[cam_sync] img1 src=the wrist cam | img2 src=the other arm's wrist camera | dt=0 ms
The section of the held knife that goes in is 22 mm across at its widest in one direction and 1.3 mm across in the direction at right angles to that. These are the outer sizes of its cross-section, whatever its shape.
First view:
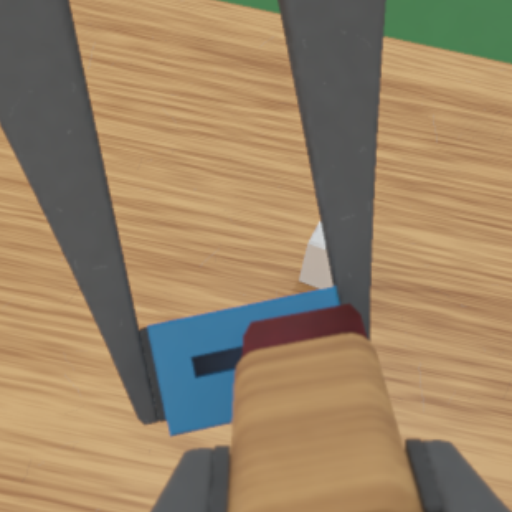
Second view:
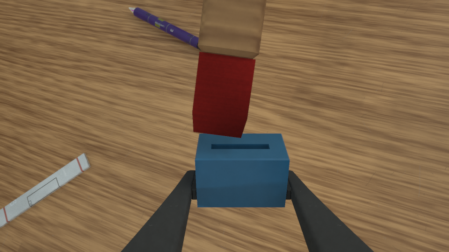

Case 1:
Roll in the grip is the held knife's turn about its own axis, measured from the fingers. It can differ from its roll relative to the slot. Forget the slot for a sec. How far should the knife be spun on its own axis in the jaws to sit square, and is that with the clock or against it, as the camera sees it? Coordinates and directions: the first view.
9.1 degrees with the clock
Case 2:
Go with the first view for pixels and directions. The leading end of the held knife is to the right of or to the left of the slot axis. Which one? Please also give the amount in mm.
Right, 8.1 mm
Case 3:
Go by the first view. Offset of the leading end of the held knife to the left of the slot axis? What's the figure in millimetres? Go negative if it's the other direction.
-8.1
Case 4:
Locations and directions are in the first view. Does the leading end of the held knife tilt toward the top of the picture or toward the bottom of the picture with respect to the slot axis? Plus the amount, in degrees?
Up, 20.9°
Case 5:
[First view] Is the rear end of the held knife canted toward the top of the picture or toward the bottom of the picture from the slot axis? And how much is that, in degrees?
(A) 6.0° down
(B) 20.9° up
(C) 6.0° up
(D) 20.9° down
D
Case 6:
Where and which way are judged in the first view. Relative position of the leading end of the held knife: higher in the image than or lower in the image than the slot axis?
Higher
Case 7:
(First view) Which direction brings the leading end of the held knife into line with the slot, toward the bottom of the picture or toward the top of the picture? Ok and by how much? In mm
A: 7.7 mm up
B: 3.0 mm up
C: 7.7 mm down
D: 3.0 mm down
C
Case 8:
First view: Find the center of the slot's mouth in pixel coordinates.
(255, 354)
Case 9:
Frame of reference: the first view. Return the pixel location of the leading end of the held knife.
(300, 314)
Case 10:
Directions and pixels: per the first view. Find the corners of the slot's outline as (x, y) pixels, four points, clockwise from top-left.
(190, 356), (314, 330), (318, 351), (195, 378)
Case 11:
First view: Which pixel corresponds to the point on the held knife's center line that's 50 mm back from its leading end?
(313, 422)
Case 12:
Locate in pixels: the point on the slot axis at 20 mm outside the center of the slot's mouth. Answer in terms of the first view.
(262, 354)
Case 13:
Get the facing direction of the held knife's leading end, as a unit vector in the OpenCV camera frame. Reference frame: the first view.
[-0.02, -0.31, 0.95]
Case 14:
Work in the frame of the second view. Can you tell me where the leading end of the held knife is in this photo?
(217, 135)
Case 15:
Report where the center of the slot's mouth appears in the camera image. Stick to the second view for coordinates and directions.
(240, 146)
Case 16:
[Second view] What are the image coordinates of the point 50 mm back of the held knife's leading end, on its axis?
(234, 6)
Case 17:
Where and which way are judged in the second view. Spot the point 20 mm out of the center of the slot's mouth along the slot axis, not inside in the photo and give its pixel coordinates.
(241, 103)
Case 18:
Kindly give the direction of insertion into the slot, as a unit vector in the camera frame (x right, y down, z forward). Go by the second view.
[0.00, 0.89, 0.45]
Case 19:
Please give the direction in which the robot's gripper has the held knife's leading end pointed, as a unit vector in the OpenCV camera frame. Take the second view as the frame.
[-0.13, 0.98, 0.12]
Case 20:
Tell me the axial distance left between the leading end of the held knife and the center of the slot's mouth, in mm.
8.8 mm
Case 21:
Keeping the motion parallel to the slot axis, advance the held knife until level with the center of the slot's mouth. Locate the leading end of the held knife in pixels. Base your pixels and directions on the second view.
(217, 153)
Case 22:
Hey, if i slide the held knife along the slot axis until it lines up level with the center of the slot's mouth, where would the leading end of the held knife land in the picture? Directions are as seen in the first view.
(296, 315)
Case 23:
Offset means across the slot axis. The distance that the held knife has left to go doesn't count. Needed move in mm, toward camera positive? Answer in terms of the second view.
-5.9 mm
